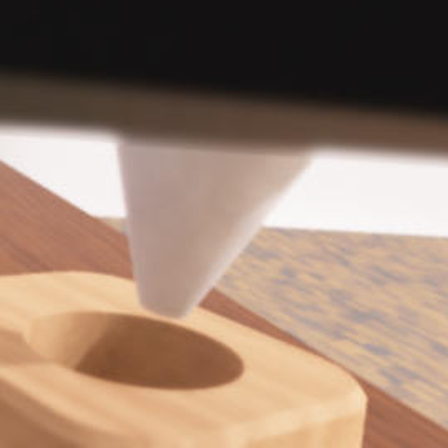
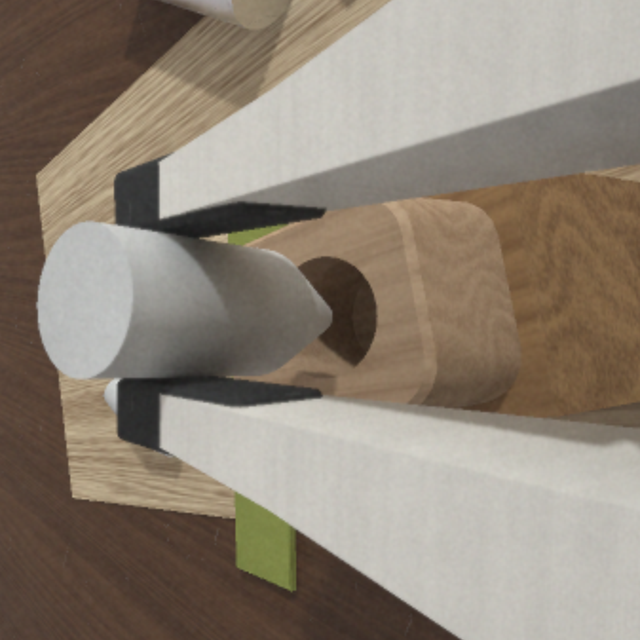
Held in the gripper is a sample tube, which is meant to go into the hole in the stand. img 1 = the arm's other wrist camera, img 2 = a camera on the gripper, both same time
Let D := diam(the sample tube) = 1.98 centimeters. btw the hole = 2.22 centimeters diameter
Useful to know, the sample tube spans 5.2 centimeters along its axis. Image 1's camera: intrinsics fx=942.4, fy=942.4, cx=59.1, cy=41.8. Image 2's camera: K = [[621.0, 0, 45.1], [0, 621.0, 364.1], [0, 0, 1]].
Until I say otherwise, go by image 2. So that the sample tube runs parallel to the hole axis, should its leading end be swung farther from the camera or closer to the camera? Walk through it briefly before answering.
If it were straight, the sample tube would be seen about 40° from end-on
It's seen about 33° from end-on
Its tail end leans 40 - 33 = 7° closer to the camera, so its leading end points farther from the camera
So: closer
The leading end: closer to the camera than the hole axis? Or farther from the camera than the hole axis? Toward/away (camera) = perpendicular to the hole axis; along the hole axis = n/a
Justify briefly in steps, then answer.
Image 2: leading end at [319, 317], hole at [321, 318]
Image 1: leading end at [163, 307], hole at [133, 346]
Let g be the gap along the axis, d the offset away from image 2's camera, and s the offset downward in image 2
s ≈ -0.1 mm
In image 2 it looks 0.3 mm out along the axis: 0.63 g + 0.77 d = 0.3
In image 1 it looks 4.0 mm out along the axis: 0.95 g + 0.25 d - 0.18 s = 4.0
Solving: g = 5.2 mm, d = -3.9 mm
So: closer
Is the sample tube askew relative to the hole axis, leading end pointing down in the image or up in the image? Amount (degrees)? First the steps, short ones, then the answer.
Leading end at [319, 317]
50 mm back along its center line: [90, 301]
If it were straight, that would be at [65, 326]
The difference has a component of 23.1 px up in the image
At about 7.57 px/mm, that's 23.1 / 7.57 = 3.1 mm
Its tail end leans asin(3.1 / 50) = 4° that way, so its leading end points down in the image
So: 4° down
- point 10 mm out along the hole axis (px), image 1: [146, 247]
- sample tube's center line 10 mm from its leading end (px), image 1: [189, 209]
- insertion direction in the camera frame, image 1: [-0.13, 0.99, 0.01]
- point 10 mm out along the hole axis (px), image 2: [281, 319]
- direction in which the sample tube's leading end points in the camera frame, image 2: [0.83, 0.00, 0.56]
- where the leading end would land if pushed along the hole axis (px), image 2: [339, 317]
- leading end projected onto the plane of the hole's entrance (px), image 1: [156, 360]
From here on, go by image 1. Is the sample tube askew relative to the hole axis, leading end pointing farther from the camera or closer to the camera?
farther
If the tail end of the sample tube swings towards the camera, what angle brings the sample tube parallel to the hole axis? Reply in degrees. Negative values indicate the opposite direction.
-4
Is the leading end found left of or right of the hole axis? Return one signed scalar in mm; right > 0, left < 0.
2.4
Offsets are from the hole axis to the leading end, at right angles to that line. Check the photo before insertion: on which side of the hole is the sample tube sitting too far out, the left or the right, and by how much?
The right, 2.4 mm
